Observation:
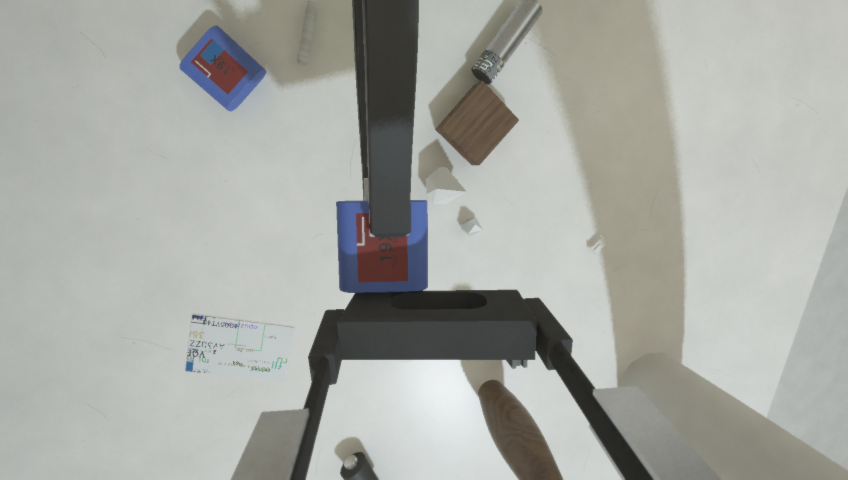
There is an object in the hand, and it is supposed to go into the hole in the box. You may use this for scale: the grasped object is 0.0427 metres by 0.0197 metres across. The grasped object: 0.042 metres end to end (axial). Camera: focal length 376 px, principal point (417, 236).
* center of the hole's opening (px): (438, 300)
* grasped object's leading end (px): (384, 287)
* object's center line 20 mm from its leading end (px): (383, 246)
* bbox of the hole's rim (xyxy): [390, 292, 486, 309]
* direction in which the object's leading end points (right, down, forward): [0.01, 0.99, 0.13]
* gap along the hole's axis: 3 mm
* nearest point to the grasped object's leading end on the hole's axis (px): (438, 294)
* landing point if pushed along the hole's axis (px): (384, 292)
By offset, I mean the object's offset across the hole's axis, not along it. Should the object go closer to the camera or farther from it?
Closer
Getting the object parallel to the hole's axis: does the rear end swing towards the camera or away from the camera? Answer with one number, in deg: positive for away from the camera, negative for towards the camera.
-4.3
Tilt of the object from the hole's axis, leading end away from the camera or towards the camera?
towards
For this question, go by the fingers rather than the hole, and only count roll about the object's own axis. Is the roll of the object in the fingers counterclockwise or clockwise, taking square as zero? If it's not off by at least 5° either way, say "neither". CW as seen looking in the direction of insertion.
clockwise
